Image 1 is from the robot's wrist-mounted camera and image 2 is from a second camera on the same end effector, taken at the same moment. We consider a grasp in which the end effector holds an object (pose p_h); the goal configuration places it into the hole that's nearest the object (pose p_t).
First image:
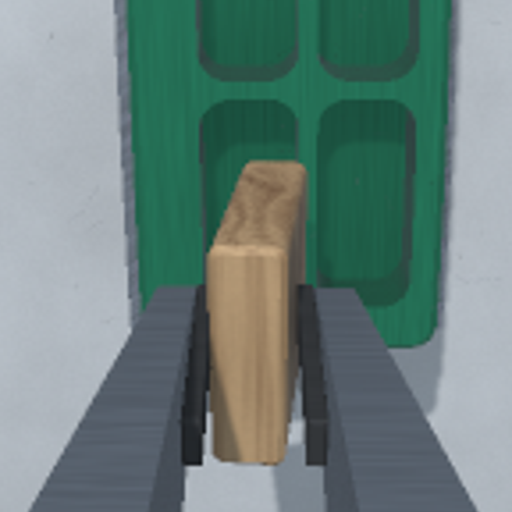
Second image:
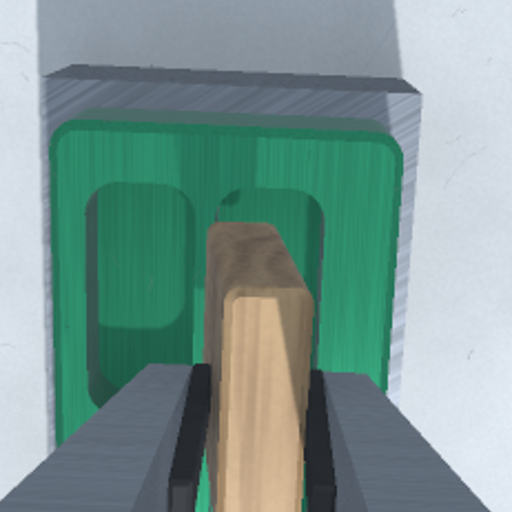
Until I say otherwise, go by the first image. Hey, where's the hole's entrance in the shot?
[250, 207]

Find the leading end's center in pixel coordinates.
[275, 255]

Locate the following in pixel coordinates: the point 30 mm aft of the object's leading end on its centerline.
[253, 338]

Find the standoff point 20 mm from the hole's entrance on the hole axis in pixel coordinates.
[249, 249]

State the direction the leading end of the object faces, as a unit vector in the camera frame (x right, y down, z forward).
[0.13, -0.36, 0.93]

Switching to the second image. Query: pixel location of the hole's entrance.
[266, 308]

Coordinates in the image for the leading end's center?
[238, 329]

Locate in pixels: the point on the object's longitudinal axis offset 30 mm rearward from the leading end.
[257, 401]

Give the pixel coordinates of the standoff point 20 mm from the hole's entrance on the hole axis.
[265, 346]

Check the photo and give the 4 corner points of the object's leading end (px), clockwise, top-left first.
[213, 226], [271, 228], [261, 425], [206, 425]

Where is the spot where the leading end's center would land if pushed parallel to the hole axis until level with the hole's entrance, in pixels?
[241, 296]

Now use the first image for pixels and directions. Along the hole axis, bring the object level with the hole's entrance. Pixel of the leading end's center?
[273, 217]

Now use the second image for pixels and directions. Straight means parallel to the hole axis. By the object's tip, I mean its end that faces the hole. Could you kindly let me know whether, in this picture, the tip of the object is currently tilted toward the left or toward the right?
The tip is tilted toward the left.

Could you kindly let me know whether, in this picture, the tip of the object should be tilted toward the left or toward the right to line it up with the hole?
The tip should be tilted toward the right.

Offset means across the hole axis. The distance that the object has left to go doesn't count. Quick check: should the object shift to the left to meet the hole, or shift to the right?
It should shift to the right.

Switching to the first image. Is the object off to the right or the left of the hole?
It's off to the right.

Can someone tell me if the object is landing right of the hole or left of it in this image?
It's landing right of it.
